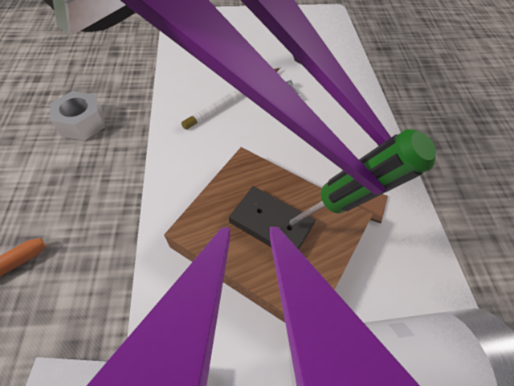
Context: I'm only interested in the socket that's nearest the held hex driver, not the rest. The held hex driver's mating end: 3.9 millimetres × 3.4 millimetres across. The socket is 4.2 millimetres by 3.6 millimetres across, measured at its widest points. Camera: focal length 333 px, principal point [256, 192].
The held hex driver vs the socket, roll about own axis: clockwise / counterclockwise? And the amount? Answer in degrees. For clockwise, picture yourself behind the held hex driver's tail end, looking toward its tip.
Hard to tell from this view: probably between 35° clockwise and 10° counterclockwise. A closer look or another angle would help.
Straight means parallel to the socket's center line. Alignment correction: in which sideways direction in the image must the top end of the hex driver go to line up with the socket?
Left
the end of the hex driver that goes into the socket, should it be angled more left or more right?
right
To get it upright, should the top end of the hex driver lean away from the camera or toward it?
away
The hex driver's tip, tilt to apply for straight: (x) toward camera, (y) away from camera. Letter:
x
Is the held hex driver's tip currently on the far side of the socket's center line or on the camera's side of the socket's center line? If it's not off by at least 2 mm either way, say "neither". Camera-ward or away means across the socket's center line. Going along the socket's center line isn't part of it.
neither
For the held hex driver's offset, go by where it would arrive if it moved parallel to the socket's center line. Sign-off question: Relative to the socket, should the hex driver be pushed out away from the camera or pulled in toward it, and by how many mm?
In toward the camera, 1 mm
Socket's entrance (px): [289, 227]
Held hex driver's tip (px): [291, 222]
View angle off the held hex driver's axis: 32°
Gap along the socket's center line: 5 mm
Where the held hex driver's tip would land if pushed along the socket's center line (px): [290, 226]
